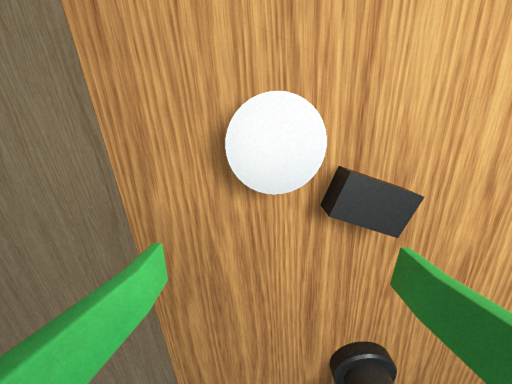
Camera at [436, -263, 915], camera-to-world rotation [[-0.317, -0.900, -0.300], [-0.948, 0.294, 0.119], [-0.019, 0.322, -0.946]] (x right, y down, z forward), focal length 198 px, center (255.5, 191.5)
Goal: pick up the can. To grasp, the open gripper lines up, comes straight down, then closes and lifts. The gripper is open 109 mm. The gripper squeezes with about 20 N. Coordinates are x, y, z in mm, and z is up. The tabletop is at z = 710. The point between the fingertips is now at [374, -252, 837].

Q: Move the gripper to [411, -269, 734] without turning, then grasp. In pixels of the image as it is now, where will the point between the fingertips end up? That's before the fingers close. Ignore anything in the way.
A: [274, 151]

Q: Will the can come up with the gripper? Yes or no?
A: Yes

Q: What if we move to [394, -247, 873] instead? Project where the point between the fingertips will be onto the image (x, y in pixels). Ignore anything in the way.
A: [253, 297]

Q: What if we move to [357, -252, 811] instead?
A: [282, 257]
